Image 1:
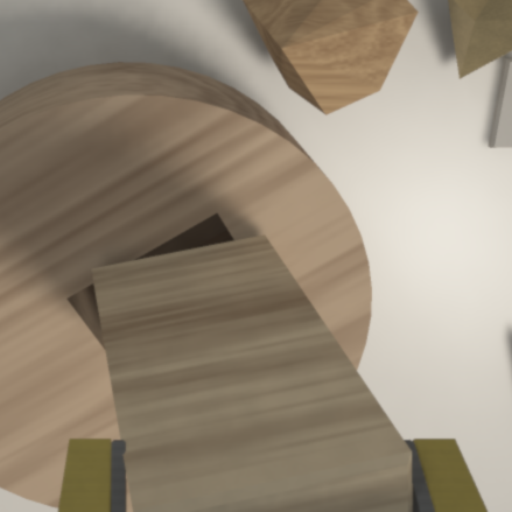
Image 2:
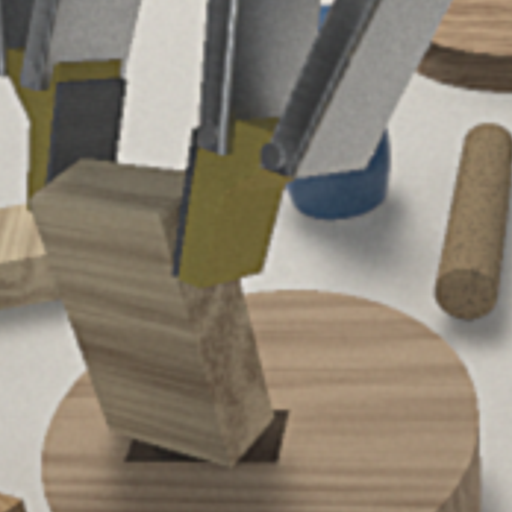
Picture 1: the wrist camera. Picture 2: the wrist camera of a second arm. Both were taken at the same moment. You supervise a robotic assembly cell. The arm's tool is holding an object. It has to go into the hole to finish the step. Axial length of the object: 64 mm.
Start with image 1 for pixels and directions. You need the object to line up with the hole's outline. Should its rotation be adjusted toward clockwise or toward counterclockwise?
It should be adjusted toward counterclockwise.

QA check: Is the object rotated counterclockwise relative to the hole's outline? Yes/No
No

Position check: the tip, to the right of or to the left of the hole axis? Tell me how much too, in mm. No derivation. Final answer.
Right, 4.1 mm

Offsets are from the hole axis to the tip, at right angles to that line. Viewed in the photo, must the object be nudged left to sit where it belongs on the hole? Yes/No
Yes

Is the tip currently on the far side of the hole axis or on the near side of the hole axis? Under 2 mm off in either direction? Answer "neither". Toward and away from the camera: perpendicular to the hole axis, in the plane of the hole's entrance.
neither

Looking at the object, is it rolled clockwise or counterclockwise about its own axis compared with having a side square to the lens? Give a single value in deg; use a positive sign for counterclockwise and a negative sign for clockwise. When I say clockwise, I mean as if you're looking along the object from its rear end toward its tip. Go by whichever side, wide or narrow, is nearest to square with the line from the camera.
-11

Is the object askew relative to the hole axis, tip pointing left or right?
Left

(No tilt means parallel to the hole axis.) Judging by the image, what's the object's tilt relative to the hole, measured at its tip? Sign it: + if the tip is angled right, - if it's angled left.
-4°

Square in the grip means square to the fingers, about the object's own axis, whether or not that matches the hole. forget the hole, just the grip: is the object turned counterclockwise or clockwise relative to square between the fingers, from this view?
counterclockwise

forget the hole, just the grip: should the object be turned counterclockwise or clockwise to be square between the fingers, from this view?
clockwise
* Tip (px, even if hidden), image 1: (183, 287)
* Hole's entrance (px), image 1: (162, 288)
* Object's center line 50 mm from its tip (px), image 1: (250, 460)
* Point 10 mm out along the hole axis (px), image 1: (168, 314)
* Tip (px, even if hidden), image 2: (191, 427)
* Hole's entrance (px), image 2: (207, 435)
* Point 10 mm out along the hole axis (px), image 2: (199, 402)
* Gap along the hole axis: 1.3 mm
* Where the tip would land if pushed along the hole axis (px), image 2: (192, 431)
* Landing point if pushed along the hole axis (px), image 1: (182, 284)
